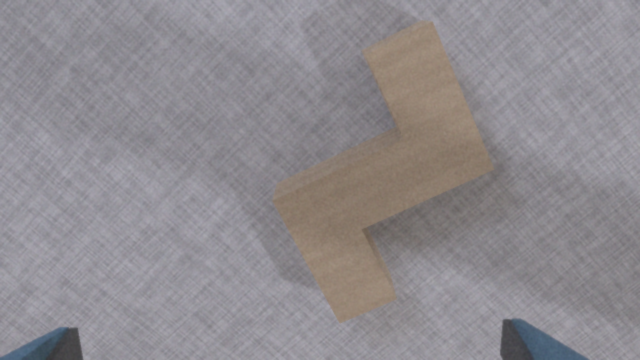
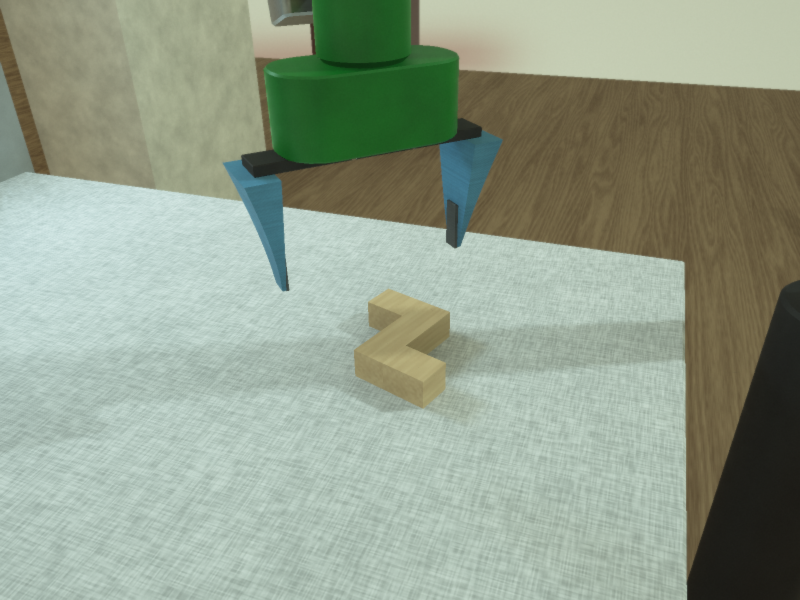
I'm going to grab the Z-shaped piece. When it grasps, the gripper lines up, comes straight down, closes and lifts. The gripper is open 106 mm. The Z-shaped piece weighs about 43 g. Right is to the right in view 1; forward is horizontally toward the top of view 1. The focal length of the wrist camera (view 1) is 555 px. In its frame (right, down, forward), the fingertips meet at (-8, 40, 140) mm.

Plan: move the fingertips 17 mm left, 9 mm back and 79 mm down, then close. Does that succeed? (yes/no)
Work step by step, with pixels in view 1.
Open fingertips: (123, 249) and (392, 243)
Their height above the table: 9 mm
Way in: clear.
The fingers overlap it by 12 mm from their tips.
Width at the pads: 23 mm
Once gripped, the pads press on it head-on.
Weight: about 43 g
Center of mass: (379, 176), 32 mm horizontally from the middle of where it's gripped
The pads can hold that.
Answer: yes
